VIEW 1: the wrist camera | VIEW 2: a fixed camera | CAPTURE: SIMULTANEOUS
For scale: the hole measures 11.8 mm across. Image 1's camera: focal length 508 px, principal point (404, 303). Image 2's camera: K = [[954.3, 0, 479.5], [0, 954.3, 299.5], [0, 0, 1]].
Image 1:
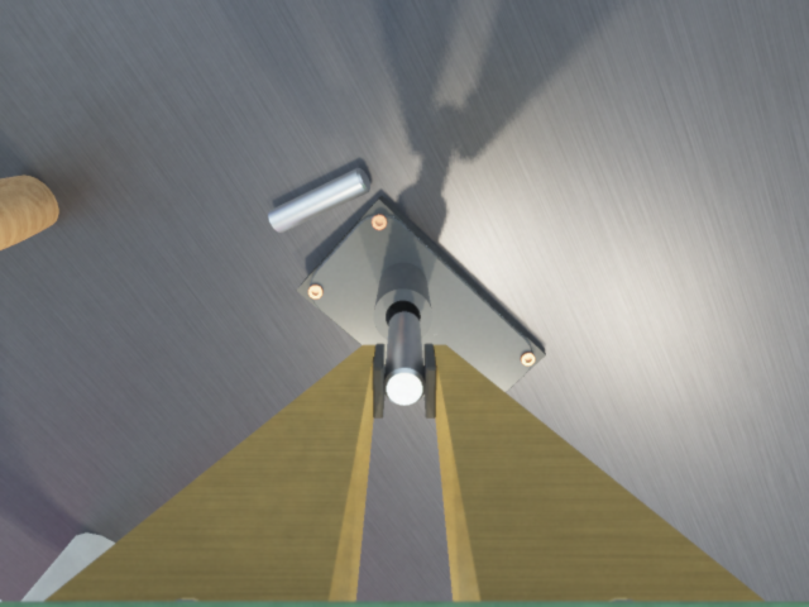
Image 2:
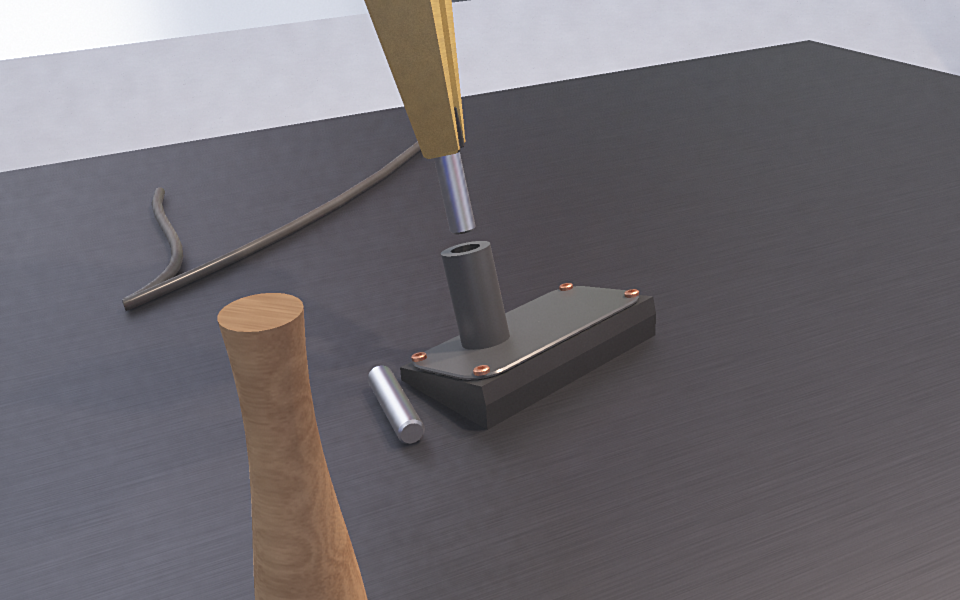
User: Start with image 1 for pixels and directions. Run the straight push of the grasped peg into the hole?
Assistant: Yes. It's lined up and straight, so guide it straight in.
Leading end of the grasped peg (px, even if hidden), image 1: (404, 325)
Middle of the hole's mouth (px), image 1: (403, 317)
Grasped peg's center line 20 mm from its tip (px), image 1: (404, 350)
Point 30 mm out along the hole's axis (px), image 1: (402, 352)
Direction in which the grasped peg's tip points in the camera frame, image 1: [0.00, -0.31, 0.95]
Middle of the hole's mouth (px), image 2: (465, 248)
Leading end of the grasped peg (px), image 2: (463, 231)
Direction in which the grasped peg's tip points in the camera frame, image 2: [0.20, 0.94, 0.28]
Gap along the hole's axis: 6.7 mm
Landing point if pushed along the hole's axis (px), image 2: (466, 247)
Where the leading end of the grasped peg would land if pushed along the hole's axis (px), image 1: (404, 318)
